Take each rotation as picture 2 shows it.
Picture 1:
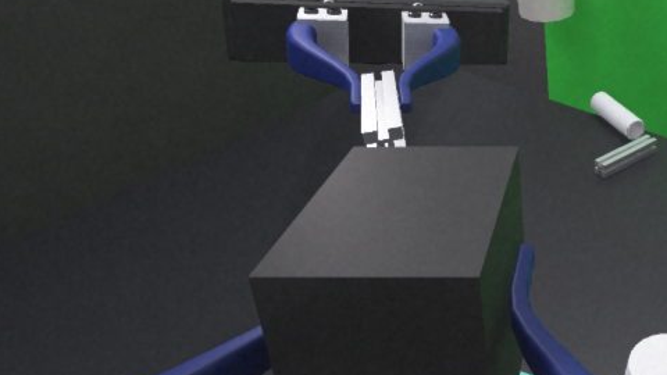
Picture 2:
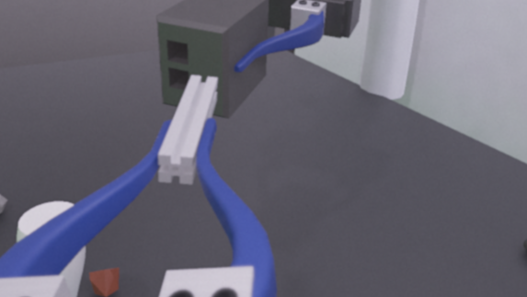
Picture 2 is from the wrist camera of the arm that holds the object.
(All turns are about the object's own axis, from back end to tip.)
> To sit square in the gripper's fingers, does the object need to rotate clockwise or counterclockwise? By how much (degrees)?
9° counterclockwise

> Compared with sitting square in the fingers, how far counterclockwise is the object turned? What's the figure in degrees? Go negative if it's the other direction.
-9
